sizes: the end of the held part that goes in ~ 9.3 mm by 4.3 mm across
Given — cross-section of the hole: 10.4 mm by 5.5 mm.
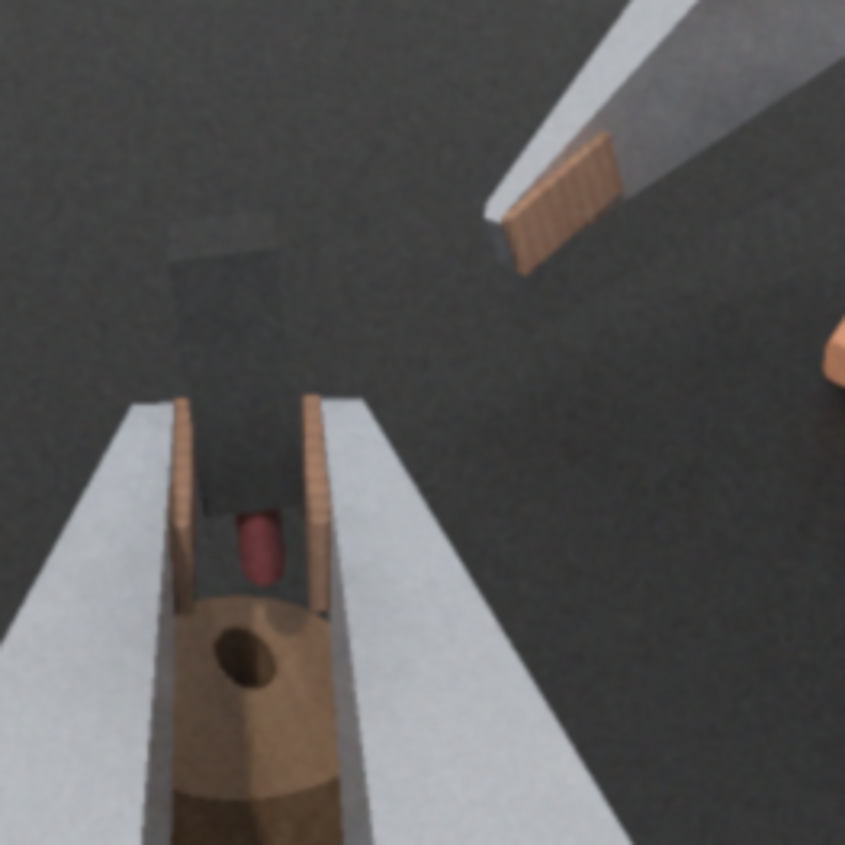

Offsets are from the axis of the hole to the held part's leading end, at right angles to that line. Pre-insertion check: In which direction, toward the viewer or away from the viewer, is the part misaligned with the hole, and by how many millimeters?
Toward the viewer, 2 mm

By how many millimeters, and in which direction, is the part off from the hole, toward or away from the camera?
2 mm toward the camera

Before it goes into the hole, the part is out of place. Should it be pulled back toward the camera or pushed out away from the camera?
Pushed out

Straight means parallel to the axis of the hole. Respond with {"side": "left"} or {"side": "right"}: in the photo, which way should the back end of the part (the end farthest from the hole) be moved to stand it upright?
{"side": "right"}

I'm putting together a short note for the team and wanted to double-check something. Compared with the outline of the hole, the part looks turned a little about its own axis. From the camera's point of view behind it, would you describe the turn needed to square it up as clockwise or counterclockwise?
Counterclockwise

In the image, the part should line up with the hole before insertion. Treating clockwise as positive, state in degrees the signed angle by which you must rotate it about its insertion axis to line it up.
-13°

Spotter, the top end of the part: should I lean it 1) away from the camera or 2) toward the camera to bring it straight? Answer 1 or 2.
2

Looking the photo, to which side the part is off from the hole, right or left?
Right
